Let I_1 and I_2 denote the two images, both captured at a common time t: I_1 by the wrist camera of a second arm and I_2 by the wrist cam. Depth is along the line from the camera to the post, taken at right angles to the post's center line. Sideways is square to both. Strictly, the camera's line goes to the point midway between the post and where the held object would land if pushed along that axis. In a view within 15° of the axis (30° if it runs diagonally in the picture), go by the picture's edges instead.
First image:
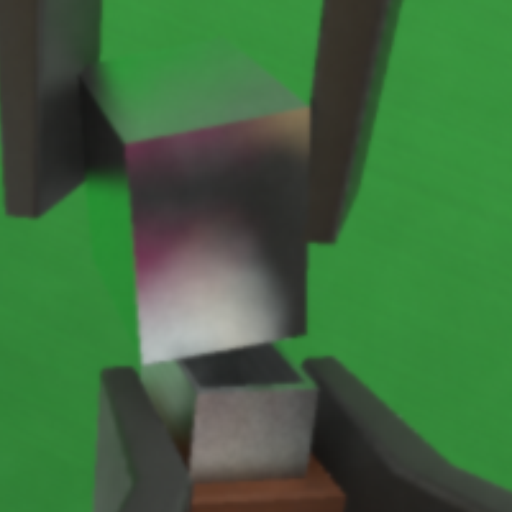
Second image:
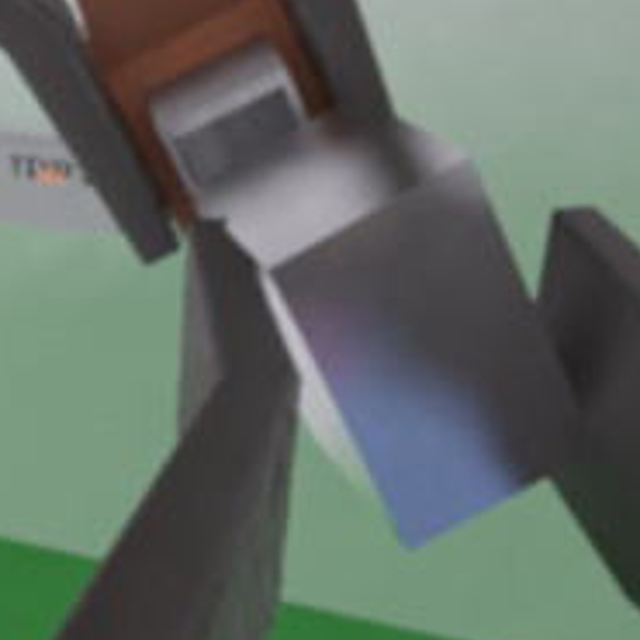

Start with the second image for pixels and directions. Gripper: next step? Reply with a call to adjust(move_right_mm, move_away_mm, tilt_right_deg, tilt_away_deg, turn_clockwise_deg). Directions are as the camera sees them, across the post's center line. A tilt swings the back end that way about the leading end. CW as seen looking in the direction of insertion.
adjust(-2.3, -7.6, -9, 5, 0)

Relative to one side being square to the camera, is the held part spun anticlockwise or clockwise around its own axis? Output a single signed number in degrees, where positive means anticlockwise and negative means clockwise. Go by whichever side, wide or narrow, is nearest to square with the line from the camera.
-20

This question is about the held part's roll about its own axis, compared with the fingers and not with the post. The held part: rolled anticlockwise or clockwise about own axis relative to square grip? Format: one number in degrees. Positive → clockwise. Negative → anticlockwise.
-28

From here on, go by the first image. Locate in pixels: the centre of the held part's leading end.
(189, 295)

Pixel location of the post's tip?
(224, 348)

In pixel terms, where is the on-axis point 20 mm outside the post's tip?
(242, 177)

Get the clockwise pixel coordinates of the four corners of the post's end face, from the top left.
(145, 314), (248, 309), (318, 388), (197, 394)

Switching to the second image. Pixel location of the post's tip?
(272, 204)

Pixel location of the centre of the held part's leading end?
(333, 271)

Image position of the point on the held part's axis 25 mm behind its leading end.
(435, 360)

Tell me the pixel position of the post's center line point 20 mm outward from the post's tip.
(318, 297)

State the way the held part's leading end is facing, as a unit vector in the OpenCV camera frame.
[-0.11, -0.34, 0.93]

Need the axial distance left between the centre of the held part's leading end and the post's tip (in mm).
4.0 mm

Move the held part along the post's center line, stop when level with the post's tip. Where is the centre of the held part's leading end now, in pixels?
(323, 253)

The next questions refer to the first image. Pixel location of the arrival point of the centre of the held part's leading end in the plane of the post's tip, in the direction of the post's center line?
(187, 326)

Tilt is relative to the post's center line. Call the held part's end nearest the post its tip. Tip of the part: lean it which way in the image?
Left

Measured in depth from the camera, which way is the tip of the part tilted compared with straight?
Away from the camera

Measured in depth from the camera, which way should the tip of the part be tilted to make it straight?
Toward the camera
